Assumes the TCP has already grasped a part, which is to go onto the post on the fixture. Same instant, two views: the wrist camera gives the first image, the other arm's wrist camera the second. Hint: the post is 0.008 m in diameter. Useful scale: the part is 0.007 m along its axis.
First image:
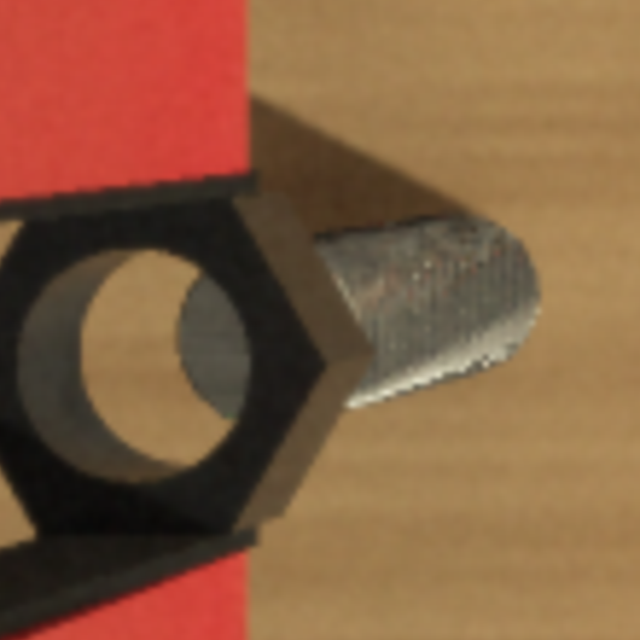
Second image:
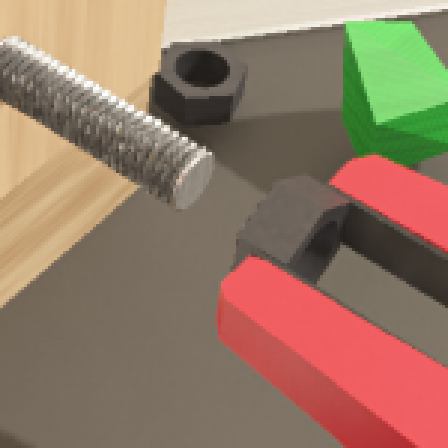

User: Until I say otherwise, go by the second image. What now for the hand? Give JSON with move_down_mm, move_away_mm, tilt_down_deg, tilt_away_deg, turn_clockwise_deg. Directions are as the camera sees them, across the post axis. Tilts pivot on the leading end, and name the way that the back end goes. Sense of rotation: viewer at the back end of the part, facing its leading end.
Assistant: {"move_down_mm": 0.1, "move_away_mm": 0.2, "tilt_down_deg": 0, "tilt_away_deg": 0, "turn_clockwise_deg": 0}

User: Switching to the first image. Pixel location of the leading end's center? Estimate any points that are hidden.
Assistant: (192, 352)

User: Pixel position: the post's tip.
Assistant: (266, 335)

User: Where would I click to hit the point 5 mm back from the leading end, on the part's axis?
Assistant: (149, 361)

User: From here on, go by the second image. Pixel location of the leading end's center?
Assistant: (266, 225)

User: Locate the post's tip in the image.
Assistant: (194, 182)

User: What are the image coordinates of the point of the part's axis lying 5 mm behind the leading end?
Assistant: (301, 247)

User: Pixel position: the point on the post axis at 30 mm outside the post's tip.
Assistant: (410, 316)

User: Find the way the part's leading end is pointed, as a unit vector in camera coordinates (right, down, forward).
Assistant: [-0.77, -0.50, 0.40]

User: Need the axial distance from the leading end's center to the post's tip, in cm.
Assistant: 1.02 cm

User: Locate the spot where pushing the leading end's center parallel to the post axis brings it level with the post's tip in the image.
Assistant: (194, 181)

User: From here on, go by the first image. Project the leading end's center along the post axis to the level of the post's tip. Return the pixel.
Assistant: (273, 334)
